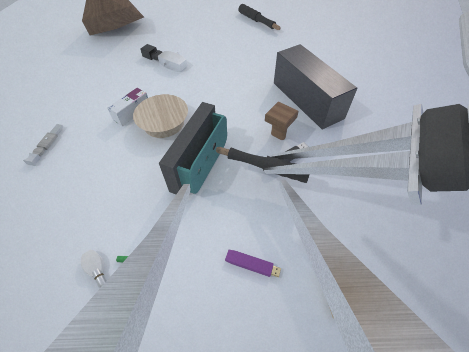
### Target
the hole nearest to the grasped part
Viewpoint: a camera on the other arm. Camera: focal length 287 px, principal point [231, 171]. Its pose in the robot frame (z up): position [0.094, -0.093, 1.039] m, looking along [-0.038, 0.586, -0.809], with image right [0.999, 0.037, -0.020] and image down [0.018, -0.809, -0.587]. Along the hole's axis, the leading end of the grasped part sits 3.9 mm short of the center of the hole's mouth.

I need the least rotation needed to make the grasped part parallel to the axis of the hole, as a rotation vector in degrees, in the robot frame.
[0, 0, -2]
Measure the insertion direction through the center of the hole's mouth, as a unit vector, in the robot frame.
[-0.94, 0.35, 0.00]
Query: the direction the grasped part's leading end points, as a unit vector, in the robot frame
[-0.95, 0.32, 0.00]
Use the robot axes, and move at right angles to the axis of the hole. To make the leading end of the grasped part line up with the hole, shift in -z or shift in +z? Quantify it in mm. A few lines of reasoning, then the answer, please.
Move down in the image ≈ -2.3 mm, along [-0.28, -0.75, -0.60]
Move away from the camera ≈ 1.7 mm, along [0.21, 0.57, -0.80]
z: -2.3 × -0.6 + 1.7 × -0.8 = 0.0 mm
Answer: 0.0 mm
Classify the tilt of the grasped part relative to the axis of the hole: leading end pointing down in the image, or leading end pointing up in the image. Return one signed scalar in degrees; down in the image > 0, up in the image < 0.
+1
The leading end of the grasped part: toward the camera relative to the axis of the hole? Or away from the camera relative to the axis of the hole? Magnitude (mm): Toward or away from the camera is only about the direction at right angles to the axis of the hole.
Can't tell exactly from this view: somewhere between 10.0 mm toward and 4.0 mm away. I'd look again from closer, or from another side.
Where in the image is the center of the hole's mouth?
[214, 146]
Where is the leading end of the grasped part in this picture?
[216, 149]
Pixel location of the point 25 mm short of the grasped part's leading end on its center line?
[239, 155]
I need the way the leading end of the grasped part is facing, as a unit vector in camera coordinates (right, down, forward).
[-0.93, -0.28, 0.22]
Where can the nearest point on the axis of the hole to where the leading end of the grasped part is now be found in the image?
[217, 147]
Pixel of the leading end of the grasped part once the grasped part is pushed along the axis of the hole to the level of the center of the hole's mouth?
[213, 148]
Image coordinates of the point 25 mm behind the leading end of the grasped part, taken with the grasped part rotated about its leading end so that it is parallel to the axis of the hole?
[239, 156]
